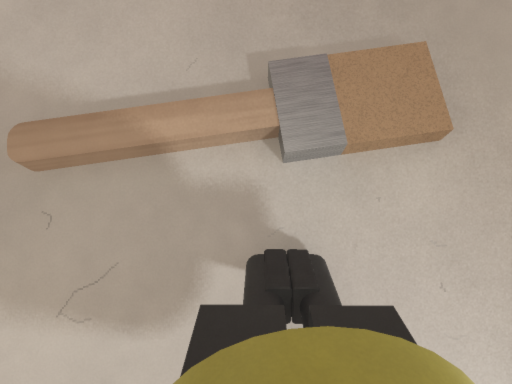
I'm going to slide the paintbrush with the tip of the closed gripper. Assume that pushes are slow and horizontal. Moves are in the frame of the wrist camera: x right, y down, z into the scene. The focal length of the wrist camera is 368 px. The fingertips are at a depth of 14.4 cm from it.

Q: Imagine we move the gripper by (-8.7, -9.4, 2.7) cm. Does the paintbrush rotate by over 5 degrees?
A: Yes

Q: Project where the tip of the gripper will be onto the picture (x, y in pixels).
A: (93, 48)

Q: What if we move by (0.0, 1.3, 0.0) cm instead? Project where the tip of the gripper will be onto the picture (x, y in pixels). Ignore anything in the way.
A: (285, 297)

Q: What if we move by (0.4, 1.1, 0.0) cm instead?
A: (296, 293)

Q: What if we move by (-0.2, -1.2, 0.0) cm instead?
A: (279, 234)
